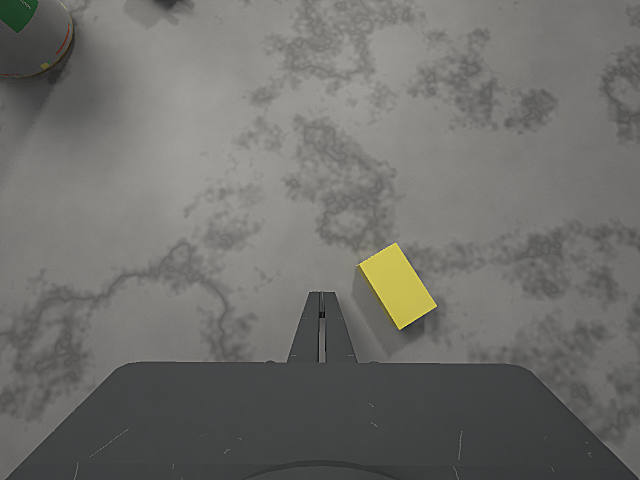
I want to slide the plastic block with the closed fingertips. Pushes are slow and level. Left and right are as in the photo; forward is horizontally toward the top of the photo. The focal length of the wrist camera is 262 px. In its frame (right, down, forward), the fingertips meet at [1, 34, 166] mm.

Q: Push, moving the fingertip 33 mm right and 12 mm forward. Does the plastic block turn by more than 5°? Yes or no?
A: Yes

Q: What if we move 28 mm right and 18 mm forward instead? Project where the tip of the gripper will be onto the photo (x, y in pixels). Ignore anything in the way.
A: [365, 266]

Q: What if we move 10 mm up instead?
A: [322, 295]
